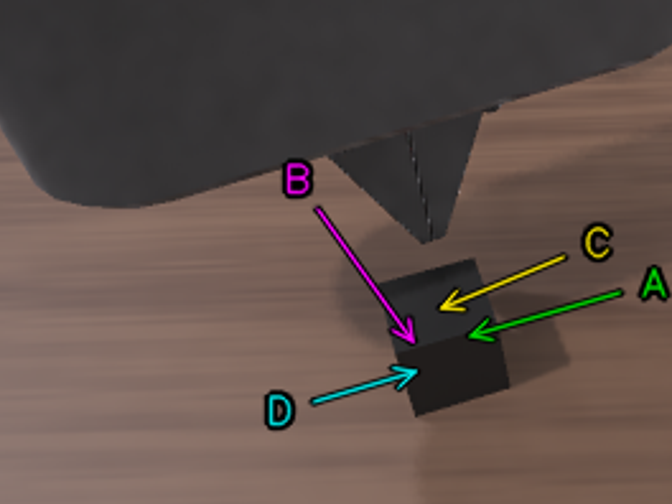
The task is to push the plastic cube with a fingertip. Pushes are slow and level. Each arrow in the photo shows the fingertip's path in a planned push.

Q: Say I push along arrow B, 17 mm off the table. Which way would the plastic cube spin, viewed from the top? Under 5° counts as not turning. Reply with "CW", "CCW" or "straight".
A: CCW
